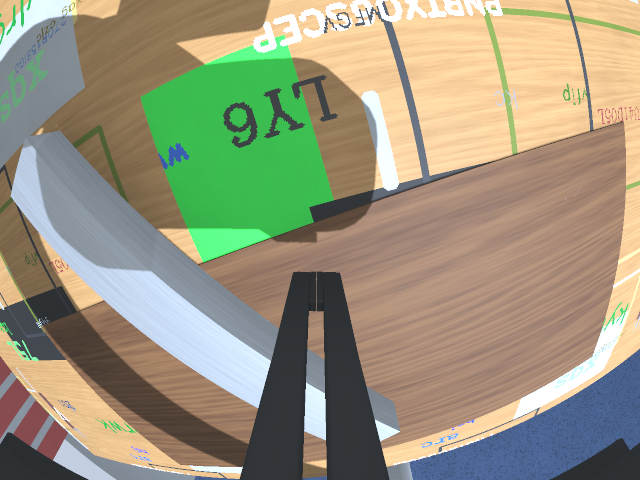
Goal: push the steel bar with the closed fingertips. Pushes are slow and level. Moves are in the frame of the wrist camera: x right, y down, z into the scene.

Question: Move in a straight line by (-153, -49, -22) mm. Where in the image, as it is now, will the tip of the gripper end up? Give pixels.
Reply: (16, 171)

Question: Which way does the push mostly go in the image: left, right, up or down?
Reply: left

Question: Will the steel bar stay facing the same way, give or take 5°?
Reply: No

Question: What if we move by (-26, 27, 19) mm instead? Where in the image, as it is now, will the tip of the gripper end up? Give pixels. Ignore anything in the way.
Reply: (261, 327)

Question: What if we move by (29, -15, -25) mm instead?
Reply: (411, 235)
